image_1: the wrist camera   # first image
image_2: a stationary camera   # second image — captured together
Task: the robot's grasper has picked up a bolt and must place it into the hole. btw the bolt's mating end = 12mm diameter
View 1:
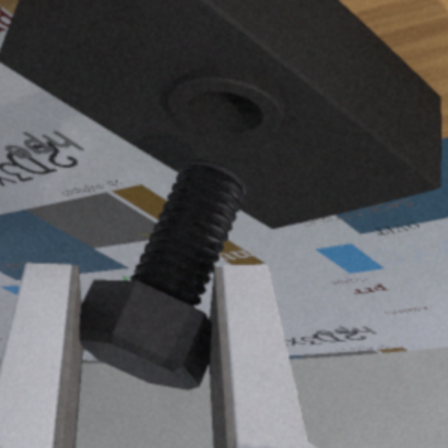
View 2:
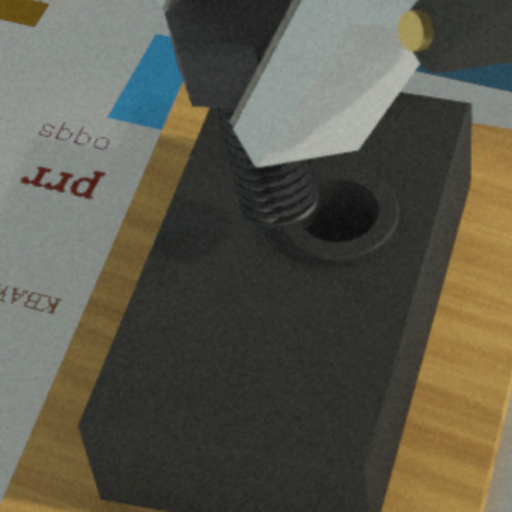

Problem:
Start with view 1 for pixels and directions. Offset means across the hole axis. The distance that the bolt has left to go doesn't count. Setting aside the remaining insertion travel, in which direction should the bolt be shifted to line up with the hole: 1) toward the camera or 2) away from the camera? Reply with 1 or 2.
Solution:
1
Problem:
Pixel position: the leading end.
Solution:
x=214, y=178
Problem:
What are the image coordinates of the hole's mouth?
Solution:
x=224, y=112
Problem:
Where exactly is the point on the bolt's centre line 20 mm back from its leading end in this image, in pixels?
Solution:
x=168, y=283
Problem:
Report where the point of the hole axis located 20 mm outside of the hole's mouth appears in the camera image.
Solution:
x=204, y=226
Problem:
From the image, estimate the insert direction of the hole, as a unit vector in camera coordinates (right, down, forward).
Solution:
[0.21, -0.80, 0.57]
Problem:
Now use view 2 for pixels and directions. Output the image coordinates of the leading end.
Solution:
x=280, y=204
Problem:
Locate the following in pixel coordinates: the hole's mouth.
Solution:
x=338, y=210
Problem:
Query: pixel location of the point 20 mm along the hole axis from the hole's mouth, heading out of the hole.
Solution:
x=331, y=120
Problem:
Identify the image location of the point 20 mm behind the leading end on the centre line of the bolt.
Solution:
x=256, y=94
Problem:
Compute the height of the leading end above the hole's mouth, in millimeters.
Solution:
7.2
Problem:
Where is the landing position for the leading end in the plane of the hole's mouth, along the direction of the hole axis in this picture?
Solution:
x=283, y=235
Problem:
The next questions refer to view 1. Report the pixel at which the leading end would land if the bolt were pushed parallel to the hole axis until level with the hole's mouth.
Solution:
x=221, y=141
